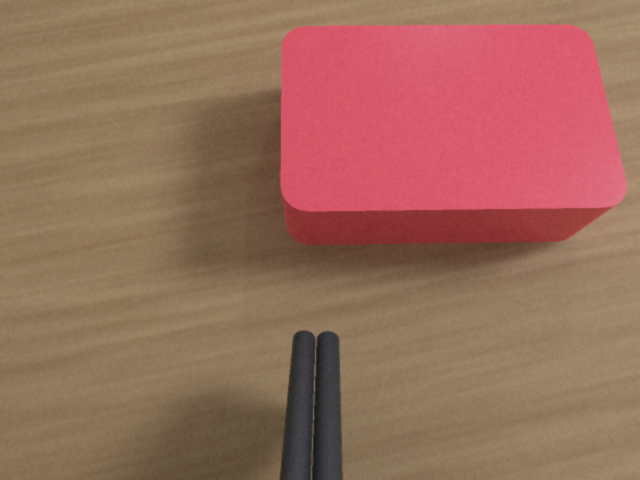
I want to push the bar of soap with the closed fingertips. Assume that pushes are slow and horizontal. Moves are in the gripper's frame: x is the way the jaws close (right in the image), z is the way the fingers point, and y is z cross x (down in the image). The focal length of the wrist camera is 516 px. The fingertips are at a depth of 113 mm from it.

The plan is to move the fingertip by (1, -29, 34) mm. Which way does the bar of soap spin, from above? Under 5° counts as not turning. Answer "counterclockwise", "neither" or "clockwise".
clockwise

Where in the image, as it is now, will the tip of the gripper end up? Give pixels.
(323, 182)

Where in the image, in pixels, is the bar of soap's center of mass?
(435, 136)

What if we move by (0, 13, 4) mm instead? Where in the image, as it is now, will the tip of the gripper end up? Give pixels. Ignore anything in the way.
(314, 396)

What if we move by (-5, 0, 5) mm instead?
(294, 350)

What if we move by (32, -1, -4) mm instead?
(468, 384)
